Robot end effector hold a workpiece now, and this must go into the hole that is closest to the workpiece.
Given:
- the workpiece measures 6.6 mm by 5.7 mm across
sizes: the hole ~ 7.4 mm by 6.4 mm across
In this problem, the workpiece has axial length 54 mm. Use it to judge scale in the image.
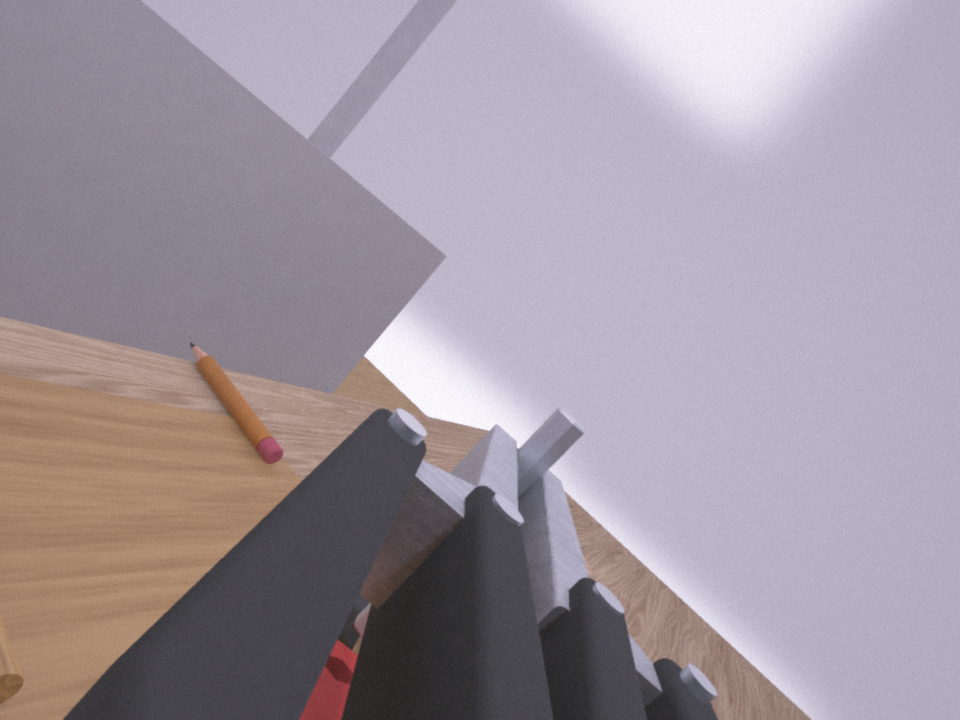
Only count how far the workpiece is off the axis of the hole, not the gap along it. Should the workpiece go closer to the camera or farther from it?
Farther
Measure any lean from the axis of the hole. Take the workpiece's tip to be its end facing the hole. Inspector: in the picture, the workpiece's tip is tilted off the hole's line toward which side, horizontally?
Left
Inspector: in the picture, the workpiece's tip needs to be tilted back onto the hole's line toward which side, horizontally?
Right
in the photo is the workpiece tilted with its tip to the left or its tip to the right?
left
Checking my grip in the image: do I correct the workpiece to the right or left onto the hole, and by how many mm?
Right, 0.8 mm
